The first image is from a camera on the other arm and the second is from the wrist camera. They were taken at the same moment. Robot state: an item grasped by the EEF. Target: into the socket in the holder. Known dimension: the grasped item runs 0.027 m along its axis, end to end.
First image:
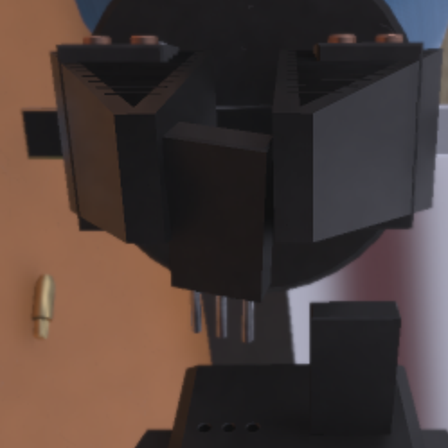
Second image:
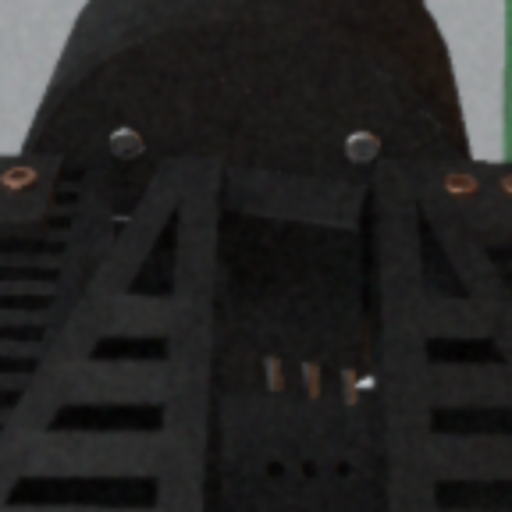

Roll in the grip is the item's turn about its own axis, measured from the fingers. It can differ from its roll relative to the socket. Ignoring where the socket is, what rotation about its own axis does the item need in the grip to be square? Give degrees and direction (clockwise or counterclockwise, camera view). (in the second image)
13.4° counterclockwise

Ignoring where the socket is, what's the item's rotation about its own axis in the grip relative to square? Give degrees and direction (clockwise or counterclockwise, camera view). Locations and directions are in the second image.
13.4° clockwise

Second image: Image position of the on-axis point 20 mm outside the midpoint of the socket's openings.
[312, 369]

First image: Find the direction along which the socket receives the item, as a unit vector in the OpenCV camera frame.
[0.00, 0.85, 0.53]

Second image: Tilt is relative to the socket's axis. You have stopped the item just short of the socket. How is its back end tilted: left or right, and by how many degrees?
Left, 3.9°

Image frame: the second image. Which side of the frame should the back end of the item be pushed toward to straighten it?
Right

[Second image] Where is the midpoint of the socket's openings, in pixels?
[310, 468]

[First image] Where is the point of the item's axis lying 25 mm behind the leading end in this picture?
[220, 155]

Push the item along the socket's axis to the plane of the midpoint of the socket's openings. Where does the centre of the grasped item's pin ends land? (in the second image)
[310, 469]

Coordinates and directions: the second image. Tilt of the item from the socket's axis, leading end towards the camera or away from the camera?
towards

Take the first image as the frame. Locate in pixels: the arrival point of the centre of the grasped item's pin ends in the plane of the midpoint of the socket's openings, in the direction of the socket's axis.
[228, 426]

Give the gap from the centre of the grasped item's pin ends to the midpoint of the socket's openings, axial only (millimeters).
15.9 mm

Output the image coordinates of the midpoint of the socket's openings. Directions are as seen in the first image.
[228, 427]

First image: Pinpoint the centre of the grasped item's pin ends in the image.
[221, 334]

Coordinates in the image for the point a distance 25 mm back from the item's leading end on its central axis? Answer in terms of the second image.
[295, 214]

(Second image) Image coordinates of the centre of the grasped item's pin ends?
[312, 392]

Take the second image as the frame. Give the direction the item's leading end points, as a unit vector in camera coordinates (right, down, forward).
[0.06, 0.76, 0.64]

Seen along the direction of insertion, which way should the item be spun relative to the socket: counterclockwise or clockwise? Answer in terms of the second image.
It should be spun counterclockwise.

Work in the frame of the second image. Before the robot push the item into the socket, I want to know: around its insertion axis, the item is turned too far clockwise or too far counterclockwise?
Too far clockwise

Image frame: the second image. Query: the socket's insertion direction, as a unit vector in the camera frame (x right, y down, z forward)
[0.00, 0.70, 0.71]

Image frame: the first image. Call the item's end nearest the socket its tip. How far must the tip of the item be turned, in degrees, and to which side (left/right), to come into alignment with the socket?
3.1 degrees, right

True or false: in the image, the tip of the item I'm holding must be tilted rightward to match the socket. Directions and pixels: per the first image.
True
